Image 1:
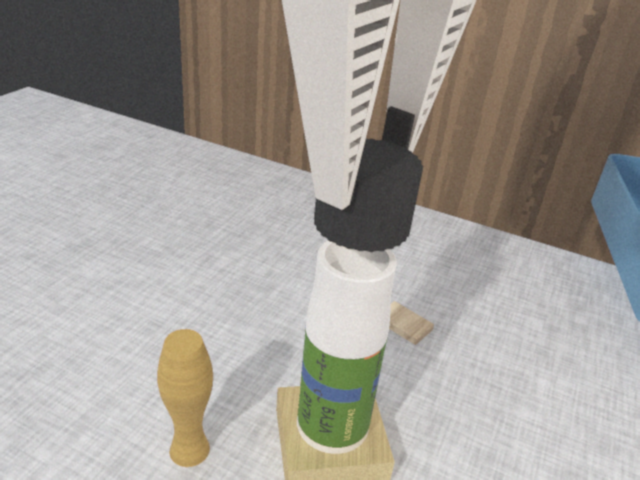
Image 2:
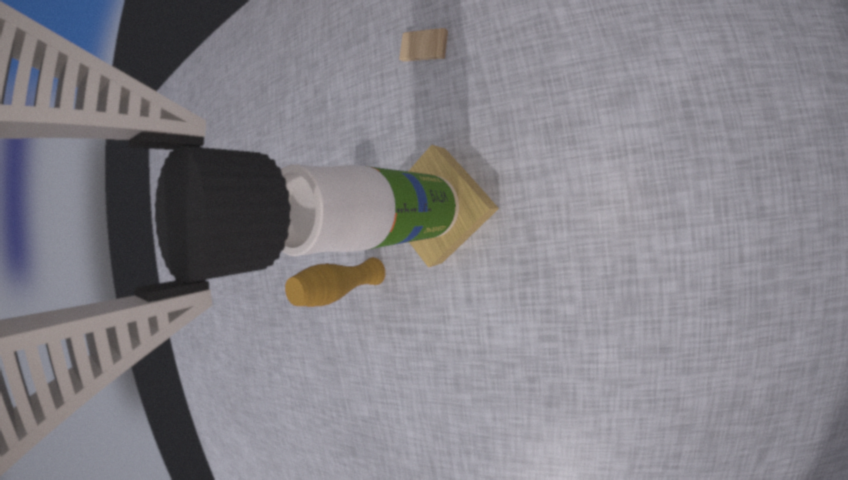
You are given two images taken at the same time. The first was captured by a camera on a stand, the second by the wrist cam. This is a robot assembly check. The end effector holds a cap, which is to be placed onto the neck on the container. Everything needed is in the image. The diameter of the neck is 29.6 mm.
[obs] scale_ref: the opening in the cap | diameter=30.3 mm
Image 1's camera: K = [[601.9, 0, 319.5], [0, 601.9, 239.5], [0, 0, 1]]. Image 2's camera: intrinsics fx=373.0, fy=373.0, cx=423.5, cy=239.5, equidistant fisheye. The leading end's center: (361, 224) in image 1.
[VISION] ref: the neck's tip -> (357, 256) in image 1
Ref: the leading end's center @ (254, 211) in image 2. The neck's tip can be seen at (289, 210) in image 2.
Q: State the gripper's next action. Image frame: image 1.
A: It's lined up and straight, so slide it straight on.
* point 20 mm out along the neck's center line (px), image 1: (363, 210)
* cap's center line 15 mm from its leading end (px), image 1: (367, 187)
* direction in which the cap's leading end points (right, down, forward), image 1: [-0.09, 0.83, 0.56]
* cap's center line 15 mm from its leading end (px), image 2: (210, 213)
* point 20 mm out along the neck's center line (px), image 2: (237, 212)
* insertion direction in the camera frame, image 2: [0.49, -0.09, 0.87]
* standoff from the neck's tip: 14.1 mm
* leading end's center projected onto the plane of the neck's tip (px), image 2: (289, 209)
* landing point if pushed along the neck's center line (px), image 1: (357, 256)
